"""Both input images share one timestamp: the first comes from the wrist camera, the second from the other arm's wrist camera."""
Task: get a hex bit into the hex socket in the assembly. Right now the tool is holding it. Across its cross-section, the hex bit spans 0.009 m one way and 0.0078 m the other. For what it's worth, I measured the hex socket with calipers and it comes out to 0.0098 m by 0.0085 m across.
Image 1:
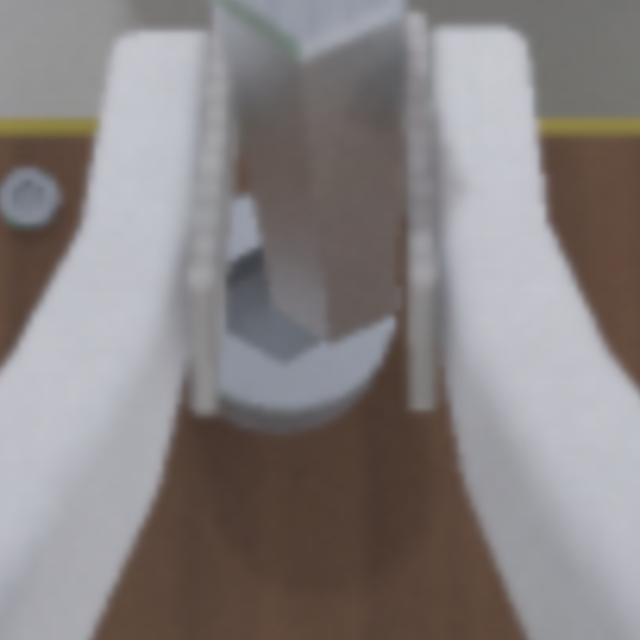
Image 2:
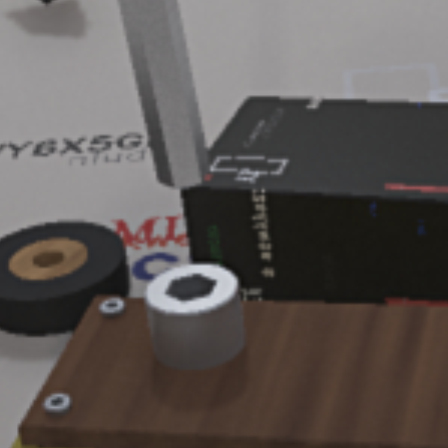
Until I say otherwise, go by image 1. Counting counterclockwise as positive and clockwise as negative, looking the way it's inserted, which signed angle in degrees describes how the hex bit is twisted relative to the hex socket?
-5°
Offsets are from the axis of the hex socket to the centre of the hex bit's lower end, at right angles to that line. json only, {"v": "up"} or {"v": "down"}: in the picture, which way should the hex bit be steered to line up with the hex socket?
{"v": "up"}
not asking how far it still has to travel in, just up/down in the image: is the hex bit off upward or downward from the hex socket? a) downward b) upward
a
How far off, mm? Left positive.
-2.9 mm
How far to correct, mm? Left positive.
2.9 mm
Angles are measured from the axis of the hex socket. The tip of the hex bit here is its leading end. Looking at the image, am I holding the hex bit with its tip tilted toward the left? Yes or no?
No
